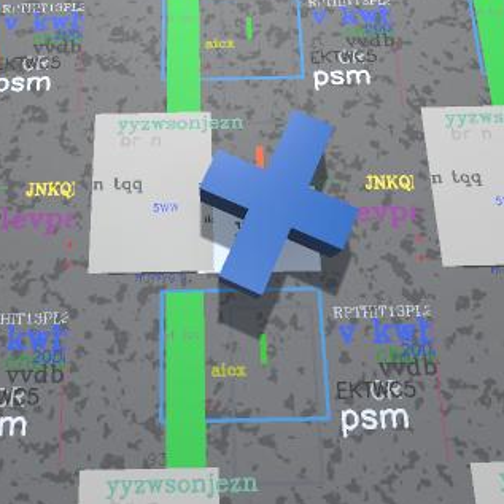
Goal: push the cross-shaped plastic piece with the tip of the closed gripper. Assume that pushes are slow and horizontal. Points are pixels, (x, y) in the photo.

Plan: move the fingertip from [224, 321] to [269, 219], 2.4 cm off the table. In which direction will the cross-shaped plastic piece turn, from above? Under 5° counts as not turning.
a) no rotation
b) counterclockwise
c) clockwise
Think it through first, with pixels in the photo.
In the photo, it goes mostly up.
The center of mass is at [275, 204]. Projected to the push's height, it's at [277, 200].
The push's line passes through the center of mass.
Pushing up, through the center of mass, slides it with almost no turn.
Answer: a
